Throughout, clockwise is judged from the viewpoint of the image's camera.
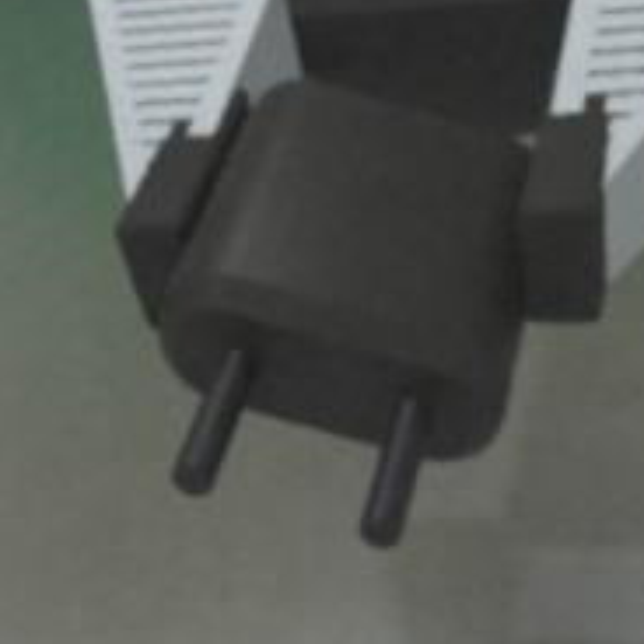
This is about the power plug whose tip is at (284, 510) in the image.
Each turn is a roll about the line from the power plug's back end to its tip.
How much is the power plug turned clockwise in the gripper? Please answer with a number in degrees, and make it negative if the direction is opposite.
20
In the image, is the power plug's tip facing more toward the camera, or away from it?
Toward
